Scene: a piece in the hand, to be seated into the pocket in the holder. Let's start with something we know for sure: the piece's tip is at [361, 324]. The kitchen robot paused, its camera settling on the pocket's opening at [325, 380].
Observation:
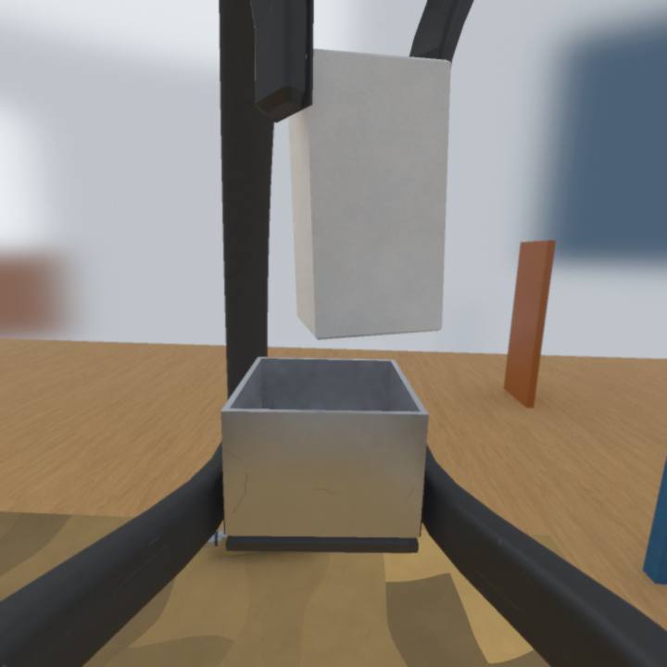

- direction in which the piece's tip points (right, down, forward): [0.02, 0.98, 0.21]

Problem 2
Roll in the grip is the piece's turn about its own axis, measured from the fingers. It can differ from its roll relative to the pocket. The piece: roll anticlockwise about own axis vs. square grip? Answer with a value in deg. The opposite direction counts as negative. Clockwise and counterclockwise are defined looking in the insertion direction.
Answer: -29.1

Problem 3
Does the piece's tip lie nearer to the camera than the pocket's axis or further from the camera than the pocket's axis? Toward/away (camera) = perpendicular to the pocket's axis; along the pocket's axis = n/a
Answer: further

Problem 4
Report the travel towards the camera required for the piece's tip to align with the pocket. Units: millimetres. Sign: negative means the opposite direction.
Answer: 16.3
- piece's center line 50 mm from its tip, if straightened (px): [368, 144]
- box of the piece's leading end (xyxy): [299, 312, 437, 339]
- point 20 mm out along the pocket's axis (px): [327, 304]

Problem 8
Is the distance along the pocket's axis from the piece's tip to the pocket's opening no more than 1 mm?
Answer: no
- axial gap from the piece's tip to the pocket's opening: 12.4 mm

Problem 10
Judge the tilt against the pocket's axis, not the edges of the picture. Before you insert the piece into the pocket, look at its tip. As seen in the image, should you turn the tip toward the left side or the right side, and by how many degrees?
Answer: The left side, 2.7 degrees

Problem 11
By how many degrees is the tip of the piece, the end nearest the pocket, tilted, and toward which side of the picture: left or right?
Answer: 2.7° to the right

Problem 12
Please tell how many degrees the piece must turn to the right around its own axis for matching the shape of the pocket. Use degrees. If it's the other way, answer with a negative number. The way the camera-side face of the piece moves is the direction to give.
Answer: -12.1

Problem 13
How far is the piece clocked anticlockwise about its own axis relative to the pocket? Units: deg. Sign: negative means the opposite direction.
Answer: 12.1
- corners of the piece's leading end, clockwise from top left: [299, 318], [393, 312], [437, 330], [318, 339]
